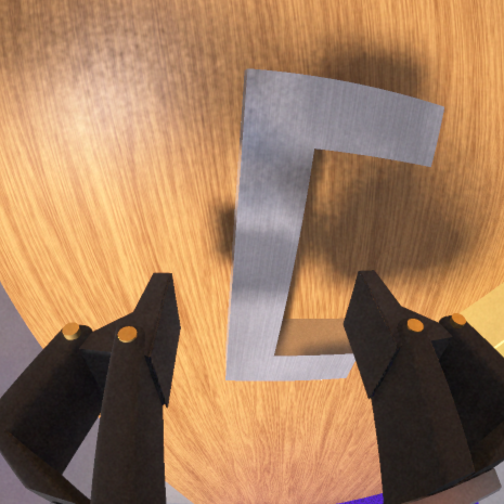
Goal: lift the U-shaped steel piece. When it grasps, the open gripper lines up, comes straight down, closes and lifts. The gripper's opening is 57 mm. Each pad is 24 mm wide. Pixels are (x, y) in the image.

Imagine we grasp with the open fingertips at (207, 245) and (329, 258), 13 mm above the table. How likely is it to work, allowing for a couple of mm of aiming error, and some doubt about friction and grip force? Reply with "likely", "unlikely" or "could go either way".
likely
